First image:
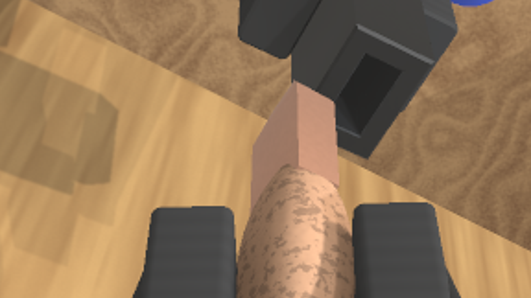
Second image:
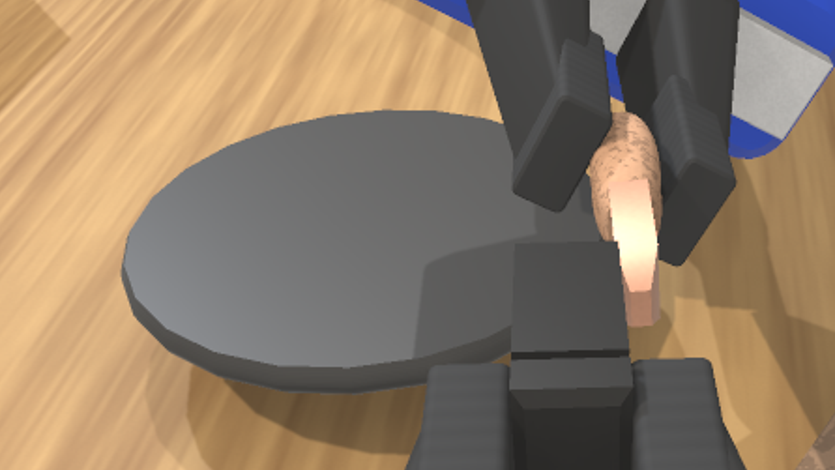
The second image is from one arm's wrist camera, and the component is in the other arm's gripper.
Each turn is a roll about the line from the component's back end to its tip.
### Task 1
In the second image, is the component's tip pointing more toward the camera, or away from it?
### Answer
Toward
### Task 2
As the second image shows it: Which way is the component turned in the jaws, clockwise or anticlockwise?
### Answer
Anticlockwise
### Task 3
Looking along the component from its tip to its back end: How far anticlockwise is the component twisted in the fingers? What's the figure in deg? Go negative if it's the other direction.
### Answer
32
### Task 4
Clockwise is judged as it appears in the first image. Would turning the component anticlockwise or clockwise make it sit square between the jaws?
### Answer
Anticlockwise
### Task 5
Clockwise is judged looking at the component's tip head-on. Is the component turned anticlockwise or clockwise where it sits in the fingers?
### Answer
Anticlockwise
